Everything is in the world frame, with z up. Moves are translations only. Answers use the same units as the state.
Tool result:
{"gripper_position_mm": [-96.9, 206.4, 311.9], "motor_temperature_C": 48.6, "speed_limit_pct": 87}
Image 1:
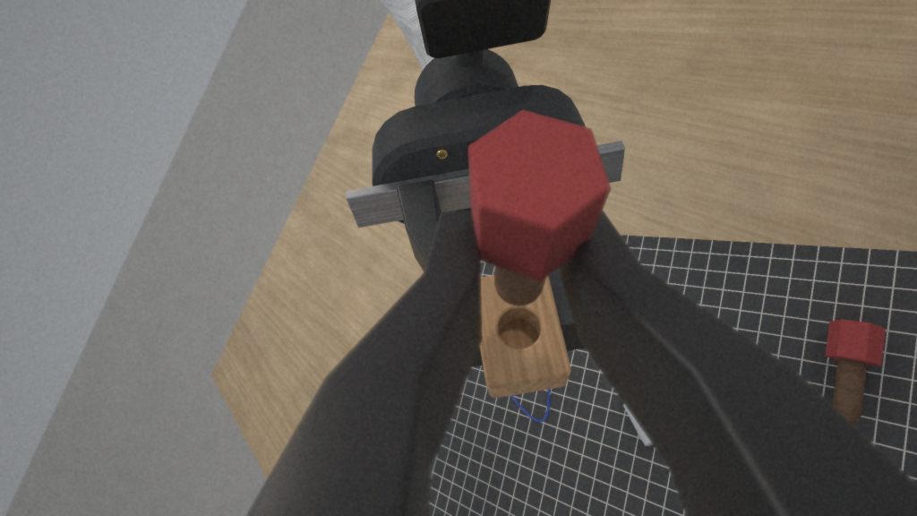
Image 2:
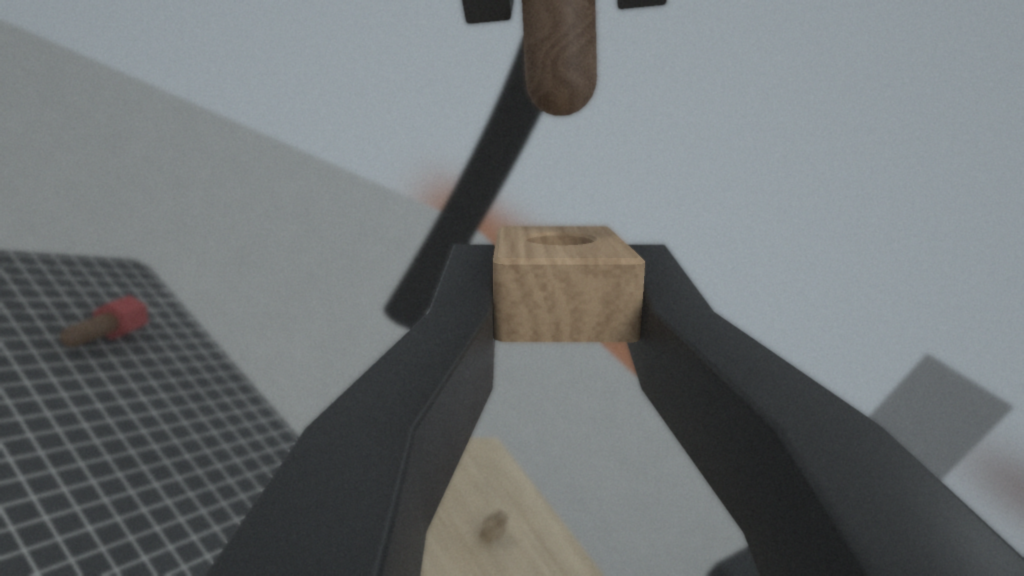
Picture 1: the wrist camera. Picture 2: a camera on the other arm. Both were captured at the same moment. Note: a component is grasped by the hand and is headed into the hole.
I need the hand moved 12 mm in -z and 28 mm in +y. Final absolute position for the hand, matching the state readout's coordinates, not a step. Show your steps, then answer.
Now at [-96.9, 206.4, 311.9]
Move by [0.0, 28.0, -12.0]
x: -96.9 + 0.0 = -96.9
y: 206.4 + 28.0 = 234.4
z: 311.9 - 12.0 = 299.9
=> [-96.9, 234.4, 299.9]
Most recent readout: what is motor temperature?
48.6 C
